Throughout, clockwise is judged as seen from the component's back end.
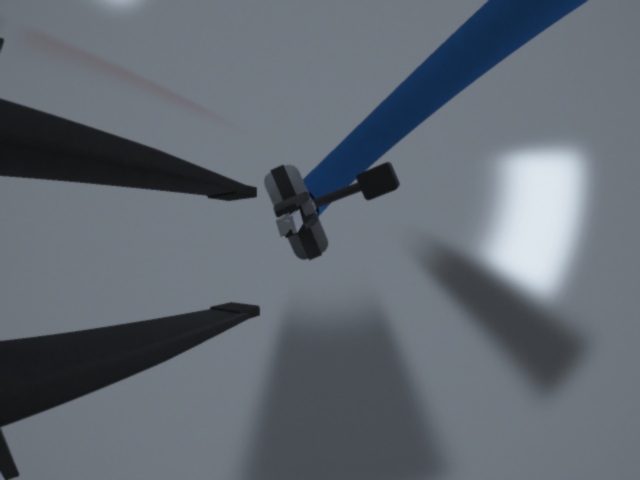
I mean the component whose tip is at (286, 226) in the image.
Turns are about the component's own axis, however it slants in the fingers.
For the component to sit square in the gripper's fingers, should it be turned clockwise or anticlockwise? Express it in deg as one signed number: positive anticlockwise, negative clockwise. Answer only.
-8

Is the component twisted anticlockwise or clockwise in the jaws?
Anticlockwise
